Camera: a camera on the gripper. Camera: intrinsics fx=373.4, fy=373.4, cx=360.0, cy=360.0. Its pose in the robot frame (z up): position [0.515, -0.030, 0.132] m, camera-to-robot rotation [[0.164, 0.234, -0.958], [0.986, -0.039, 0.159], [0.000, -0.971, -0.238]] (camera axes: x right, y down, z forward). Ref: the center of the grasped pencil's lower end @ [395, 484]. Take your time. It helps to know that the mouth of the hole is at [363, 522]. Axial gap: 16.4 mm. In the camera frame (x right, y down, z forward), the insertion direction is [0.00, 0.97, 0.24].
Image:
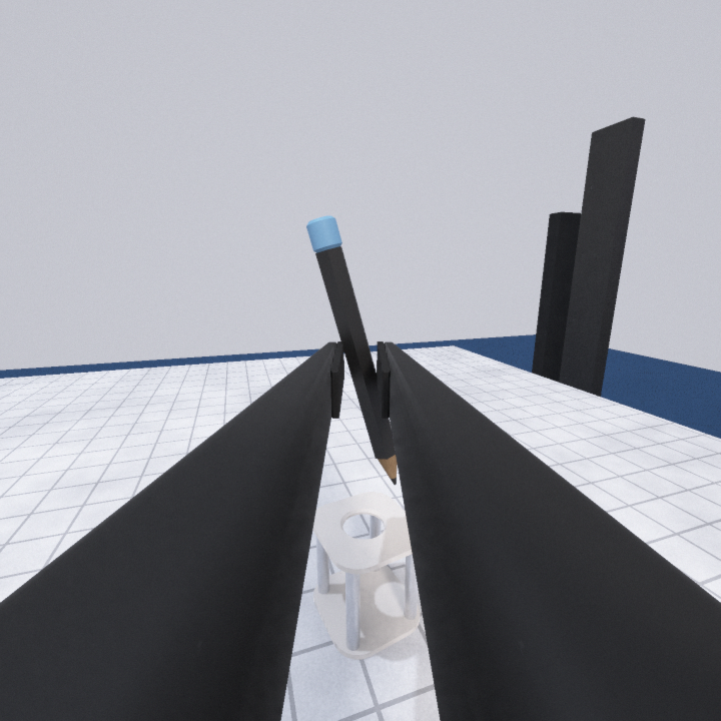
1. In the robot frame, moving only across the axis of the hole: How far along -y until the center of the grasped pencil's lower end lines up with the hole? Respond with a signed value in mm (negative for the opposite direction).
+11.6

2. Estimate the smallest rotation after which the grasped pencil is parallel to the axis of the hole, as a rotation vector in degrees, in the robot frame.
[-15, 2, 0]

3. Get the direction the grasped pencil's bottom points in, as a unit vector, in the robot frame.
[0.04, 0.26, -0.96]

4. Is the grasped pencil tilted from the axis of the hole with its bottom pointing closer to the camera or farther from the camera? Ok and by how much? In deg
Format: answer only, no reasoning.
Farther, 1 degree

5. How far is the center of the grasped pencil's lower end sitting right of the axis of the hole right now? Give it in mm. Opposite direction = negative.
+11.7

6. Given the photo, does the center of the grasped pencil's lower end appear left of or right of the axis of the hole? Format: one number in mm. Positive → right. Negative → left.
+11.7

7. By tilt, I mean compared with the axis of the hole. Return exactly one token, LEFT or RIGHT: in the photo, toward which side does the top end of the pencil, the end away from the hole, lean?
LEFT

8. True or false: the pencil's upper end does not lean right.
true
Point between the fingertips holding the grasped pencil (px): [360, 360]
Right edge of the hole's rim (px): [384, 523]
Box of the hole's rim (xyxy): [342, 510, 384, 537]
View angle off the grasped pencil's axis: 58 degrees
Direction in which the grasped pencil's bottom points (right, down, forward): [0.27, 0.94, 0.23]
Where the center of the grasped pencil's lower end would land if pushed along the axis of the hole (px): [394, 522]
